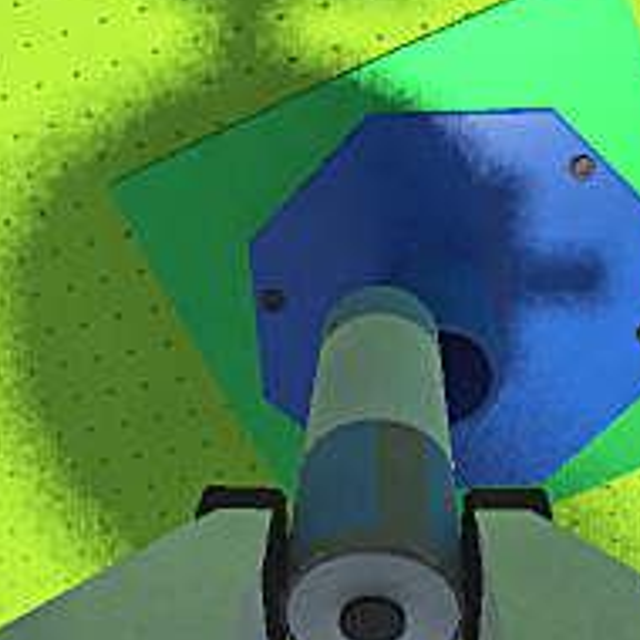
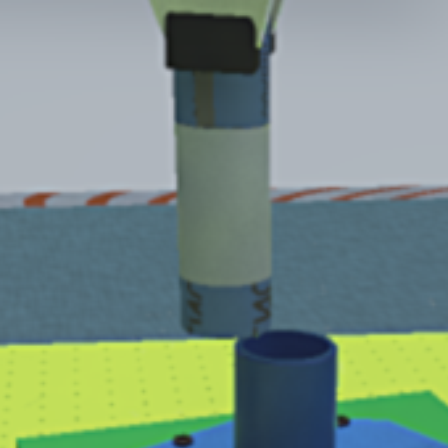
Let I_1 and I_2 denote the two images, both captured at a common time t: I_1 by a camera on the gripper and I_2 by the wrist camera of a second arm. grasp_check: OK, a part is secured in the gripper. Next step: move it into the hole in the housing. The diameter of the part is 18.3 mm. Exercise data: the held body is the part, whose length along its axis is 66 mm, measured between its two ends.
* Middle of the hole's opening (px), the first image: (438,379)
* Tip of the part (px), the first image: (380,337)
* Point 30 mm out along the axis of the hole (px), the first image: (448,478)
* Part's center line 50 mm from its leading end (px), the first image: (375,526)
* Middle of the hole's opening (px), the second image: (286,345)
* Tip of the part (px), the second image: (226,326)
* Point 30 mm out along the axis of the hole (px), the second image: (288,207)
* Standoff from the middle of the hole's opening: 7 mm
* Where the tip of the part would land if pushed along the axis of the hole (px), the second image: (226,357)
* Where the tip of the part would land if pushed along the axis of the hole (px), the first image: (380,320)
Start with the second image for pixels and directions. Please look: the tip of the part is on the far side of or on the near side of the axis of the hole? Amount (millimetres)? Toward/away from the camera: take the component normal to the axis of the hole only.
Near side, 9 mm
